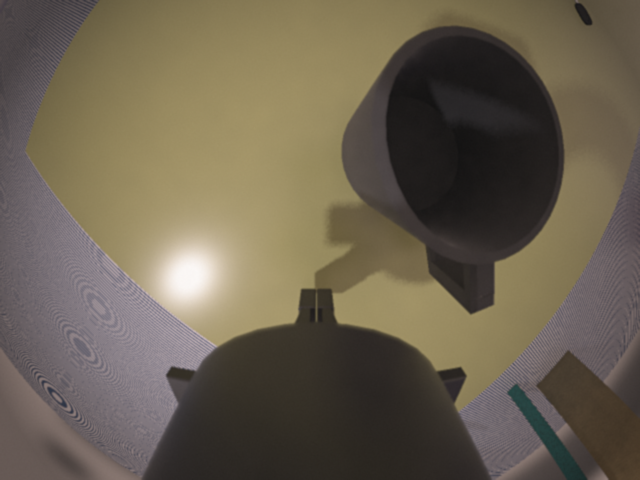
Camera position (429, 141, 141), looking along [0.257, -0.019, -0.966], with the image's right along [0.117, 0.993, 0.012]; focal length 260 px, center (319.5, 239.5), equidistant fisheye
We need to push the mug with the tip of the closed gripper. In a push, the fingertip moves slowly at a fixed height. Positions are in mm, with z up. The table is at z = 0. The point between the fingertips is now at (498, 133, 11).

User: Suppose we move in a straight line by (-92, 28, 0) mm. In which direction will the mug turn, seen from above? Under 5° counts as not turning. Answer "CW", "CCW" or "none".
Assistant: CW

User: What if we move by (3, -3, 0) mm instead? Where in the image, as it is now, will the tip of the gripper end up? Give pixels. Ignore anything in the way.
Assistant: (312, 304)

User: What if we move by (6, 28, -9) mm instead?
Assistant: (364, 296)

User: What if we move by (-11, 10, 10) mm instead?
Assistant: (334, 287)

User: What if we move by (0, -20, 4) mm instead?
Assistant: (280, 306)

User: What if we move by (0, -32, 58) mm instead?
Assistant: (235, 373)
